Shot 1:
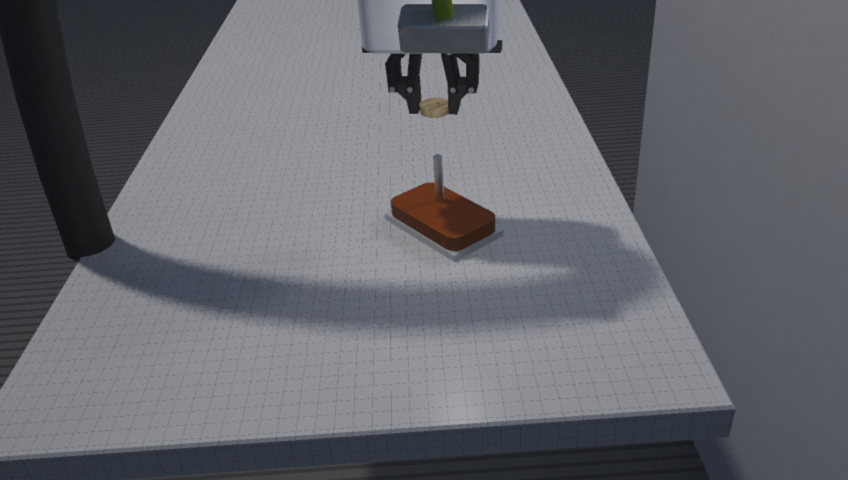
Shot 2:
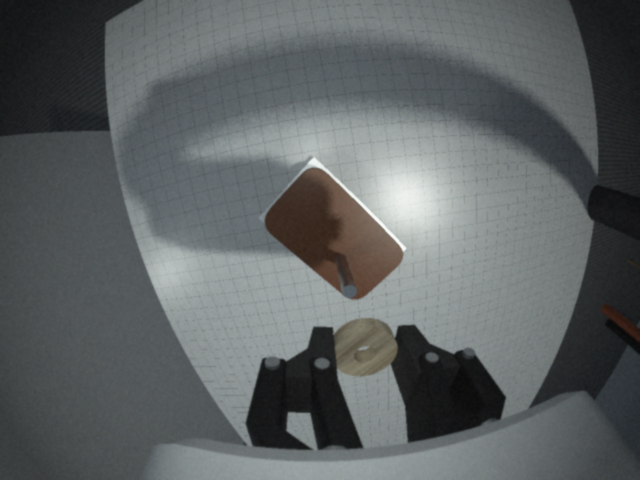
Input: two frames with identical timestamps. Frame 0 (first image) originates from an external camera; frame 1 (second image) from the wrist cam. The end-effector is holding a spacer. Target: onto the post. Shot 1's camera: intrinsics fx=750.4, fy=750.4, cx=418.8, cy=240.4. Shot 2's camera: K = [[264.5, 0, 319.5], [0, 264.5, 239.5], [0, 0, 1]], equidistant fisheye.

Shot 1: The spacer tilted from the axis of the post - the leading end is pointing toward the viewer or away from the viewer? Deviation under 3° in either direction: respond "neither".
neither
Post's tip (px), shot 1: (437, 156)
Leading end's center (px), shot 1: (435, 111)
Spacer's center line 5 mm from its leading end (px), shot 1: (434, 106)
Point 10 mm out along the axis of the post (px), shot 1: (437, 146)
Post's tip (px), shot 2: (349, 291)
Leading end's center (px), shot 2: (362, 342)
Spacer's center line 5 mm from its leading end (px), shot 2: (364, 350)
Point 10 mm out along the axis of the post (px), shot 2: (352, 301)
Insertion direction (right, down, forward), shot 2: [-0.03, -0.32, 0.95]
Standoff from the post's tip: 42.2 mm
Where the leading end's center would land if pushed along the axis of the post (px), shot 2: (349, 291)
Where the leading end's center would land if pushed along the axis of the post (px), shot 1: (437, 156)
